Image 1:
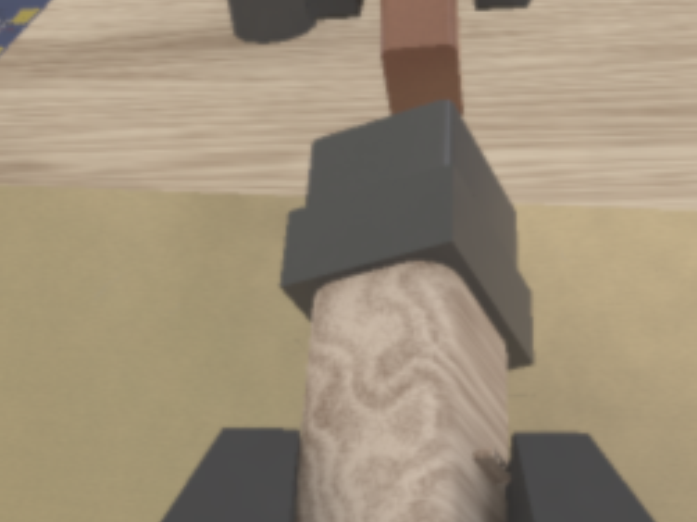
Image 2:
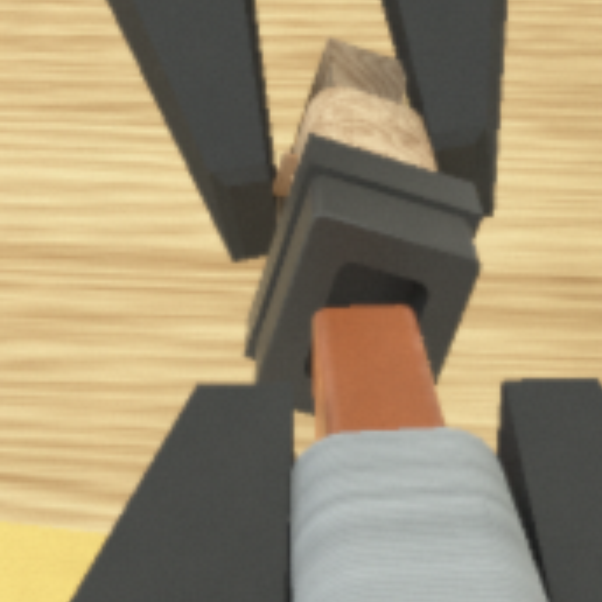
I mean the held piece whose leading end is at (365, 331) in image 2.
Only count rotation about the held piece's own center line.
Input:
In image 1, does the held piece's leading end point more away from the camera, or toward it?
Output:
away

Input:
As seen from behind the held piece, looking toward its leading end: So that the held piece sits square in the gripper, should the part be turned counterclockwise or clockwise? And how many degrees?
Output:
28° clockwise
